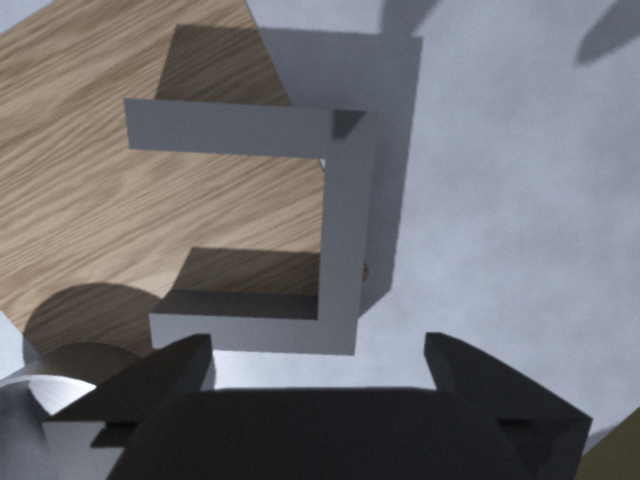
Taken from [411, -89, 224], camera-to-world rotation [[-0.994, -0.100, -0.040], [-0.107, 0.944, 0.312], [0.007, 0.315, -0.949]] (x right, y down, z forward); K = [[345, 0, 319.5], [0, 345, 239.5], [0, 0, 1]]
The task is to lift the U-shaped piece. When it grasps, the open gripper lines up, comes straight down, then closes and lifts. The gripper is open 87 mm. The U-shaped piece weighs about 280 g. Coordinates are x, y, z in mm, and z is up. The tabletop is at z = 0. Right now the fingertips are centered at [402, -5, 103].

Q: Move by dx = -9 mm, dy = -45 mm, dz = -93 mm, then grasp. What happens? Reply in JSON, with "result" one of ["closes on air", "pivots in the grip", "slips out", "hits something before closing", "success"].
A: {"result": "success"}
